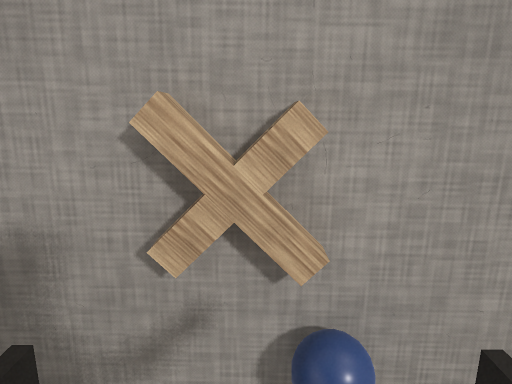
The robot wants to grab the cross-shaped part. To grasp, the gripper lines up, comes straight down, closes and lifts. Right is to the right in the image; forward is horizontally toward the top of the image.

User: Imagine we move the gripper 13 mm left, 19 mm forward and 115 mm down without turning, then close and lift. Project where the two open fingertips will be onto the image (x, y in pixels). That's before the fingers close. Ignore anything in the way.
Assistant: (138, 192) and (330, 194)

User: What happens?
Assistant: It's held firmly, and lifts cleanly.

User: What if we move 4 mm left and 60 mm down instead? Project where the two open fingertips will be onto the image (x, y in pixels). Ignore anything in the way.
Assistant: (119, 264) and (376, 267)
